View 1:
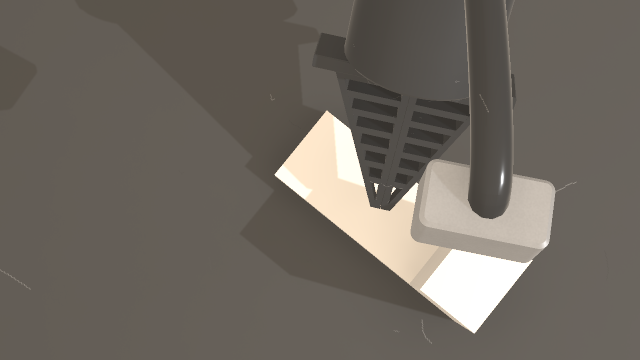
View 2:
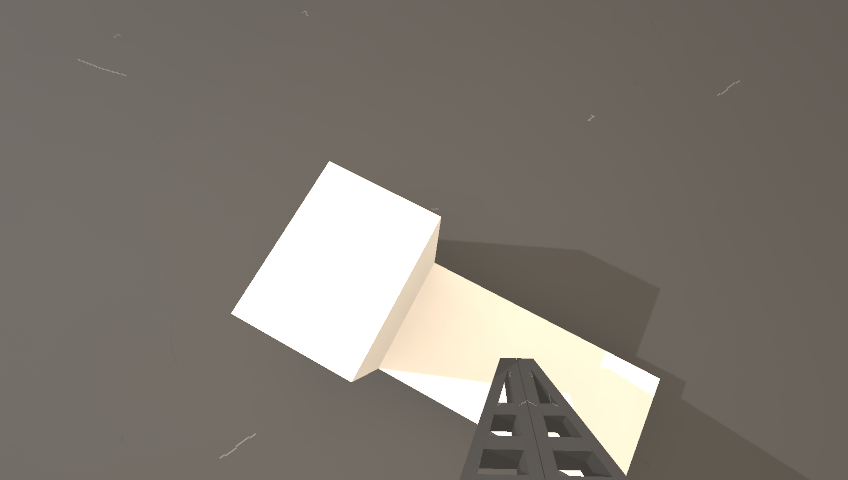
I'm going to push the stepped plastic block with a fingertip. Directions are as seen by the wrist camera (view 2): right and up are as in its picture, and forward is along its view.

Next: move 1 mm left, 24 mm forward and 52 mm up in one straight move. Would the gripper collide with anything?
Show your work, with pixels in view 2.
Path of the gripper's tip: (515, 364) to (495, 192)
Height above the table: 33 mm to 24 mm
After 56 mm, the body of the gripper hits the stepped plastic block at (351, 379).
Answer: Yes

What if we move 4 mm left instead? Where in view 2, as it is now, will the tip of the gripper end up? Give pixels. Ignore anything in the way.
(500, 364)

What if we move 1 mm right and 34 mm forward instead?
(497, 335)

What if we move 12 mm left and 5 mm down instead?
(474, 382)
